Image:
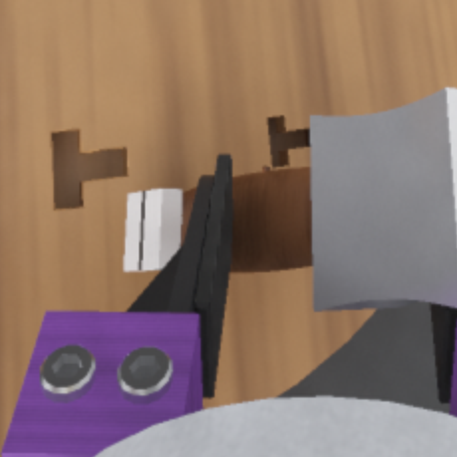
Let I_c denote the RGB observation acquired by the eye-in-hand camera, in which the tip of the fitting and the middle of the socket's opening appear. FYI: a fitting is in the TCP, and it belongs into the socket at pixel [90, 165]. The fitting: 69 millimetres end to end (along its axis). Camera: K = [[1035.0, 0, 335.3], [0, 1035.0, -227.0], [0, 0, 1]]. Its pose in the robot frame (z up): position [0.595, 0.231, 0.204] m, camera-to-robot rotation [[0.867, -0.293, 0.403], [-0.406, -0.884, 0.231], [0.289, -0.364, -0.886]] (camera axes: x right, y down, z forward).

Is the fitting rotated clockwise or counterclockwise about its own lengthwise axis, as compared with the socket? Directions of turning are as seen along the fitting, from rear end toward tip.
clockwise
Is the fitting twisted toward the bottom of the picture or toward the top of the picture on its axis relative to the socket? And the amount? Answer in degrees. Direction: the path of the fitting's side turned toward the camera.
8° up
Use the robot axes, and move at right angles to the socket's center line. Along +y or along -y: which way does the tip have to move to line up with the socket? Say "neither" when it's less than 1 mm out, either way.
+y
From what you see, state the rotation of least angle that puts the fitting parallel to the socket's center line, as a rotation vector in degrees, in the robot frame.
[-7, -25, 0]
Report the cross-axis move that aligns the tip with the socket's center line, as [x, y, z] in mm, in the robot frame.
[-5.3, 13.3, 0.0]
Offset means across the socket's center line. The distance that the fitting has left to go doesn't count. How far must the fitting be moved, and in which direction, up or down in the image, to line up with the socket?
9.8 mm up
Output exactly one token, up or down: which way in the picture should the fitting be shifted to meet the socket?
up
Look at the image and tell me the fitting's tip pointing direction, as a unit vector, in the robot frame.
[-0.43, 0.12, -0.90]
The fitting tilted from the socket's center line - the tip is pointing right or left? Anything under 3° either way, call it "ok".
left
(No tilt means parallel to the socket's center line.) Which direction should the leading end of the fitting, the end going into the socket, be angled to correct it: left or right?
right
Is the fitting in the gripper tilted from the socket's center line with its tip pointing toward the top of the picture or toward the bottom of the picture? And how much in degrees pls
4° down
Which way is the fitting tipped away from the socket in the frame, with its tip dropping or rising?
dropping
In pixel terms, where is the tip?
x=154, y=232
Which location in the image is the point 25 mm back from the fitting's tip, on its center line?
x=253, y=221
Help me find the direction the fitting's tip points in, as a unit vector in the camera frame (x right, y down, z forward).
[-0.68, 0.35, 0.65]
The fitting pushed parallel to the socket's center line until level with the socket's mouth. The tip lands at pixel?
x=152, y=231
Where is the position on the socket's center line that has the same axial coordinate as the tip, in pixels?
x=92, y=165
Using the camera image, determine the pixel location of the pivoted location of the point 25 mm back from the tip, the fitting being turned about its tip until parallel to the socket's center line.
x=178, y=237
